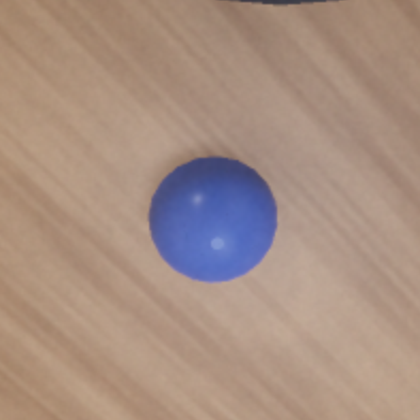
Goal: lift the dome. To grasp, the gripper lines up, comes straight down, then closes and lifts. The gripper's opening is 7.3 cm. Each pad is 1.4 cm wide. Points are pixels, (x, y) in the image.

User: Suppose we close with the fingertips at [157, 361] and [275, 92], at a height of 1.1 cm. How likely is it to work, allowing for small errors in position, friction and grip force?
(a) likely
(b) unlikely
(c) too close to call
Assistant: b
